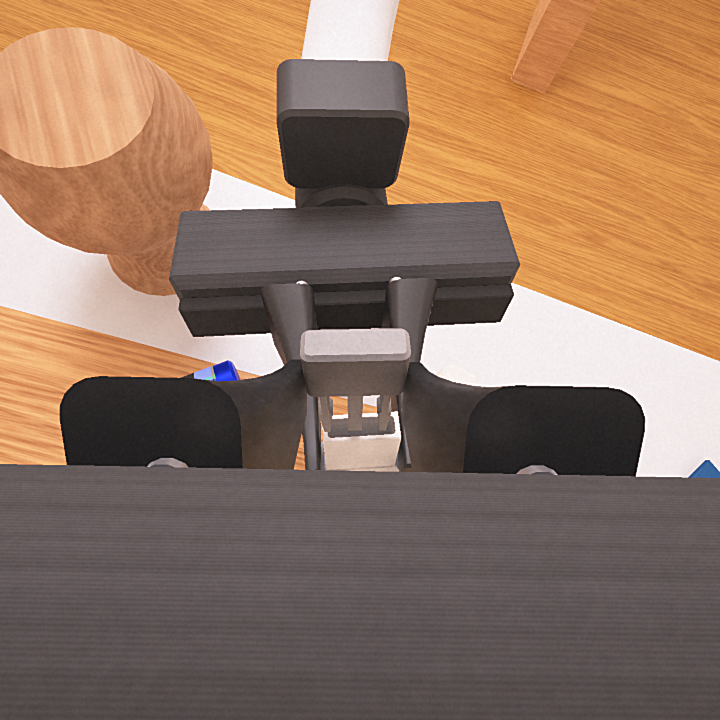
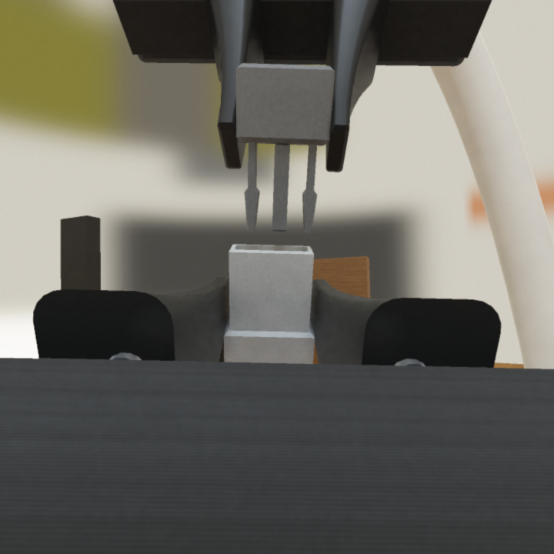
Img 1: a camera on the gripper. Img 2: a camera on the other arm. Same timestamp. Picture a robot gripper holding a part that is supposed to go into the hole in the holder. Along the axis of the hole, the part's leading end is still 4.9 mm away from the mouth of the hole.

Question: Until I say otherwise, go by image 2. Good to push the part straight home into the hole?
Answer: No. Turn the part 2.5° anticlockwise, as seen from its tail end. Move the part 2 mm to the left and 1 mm nearer to the camera. Then slide it straight in.

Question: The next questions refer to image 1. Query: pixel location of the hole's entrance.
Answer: (361,426)

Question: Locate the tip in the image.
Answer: (354,422)

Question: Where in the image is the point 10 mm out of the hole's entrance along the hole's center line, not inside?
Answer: (362,411)

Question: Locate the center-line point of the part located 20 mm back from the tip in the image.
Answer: (355,386)

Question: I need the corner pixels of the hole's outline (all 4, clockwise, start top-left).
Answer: (326,419), (393,415), (396,433), (327,438)

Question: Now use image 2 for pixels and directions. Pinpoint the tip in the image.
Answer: (279,230)

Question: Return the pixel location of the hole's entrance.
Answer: (271,248)

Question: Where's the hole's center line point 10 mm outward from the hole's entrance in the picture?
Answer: (272,210)

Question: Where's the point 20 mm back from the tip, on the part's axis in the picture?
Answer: (282,151)

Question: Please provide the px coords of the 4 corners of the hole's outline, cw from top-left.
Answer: (236,244), (306,246), (308,251), (234,249)

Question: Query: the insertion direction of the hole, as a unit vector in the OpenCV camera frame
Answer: [-0.03, 0.95, 0.30]

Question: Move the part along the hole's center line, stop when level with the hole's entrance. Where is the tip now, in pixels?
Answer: (278,247)

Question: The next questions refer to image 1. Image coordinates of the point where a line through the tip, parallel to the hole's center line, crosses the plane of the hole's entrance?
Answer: (354,429)

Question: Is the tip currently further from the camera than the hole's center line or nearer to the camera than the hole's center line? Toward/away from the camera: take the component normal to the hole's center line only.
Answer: nearer

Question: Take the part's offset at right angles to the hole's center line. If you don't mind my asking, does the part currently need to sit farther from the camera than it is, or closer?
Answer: farther

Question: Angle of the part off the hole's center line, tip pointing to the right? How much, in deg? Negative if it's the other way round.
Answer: 0.4
